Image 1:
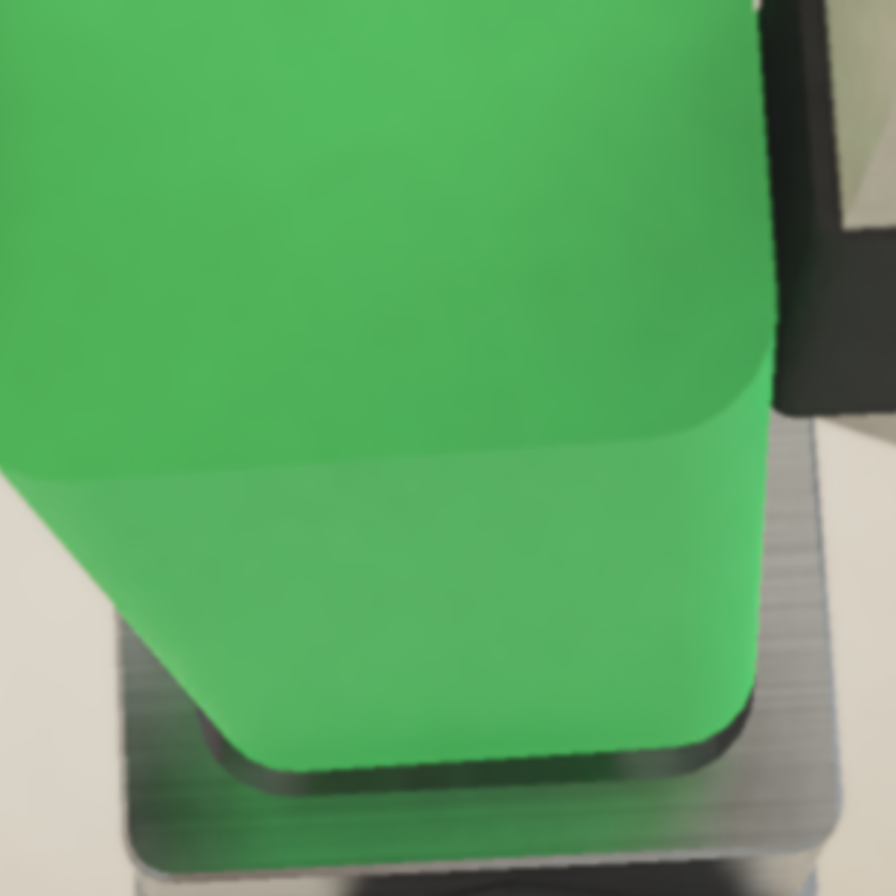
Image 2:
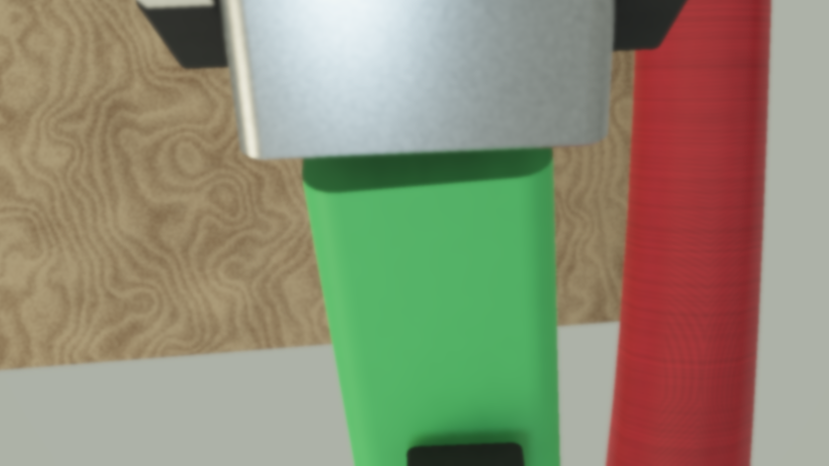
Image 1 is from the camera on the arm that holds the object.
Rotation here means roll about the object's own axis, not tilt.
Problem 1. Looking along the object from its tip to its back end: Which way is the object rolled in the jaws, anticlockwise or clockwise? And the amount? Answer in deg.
0°

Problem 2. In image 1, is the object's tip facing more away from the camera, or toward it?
Away

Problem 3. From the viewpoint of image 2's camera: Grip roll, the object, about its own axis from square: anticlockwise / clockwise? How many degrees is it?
0°
